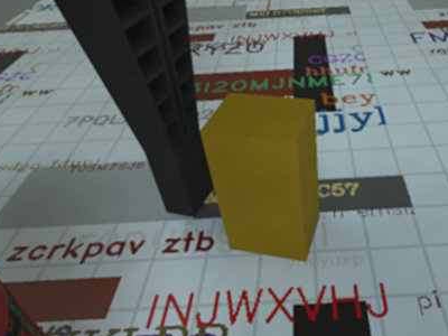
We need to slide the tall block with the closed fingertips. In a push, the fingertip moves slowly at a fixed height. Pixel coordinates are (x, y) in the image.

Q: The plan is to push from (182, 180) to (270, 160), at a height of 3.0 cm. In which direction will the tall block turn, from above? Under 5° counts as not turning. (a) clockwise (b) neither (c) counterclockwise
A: a
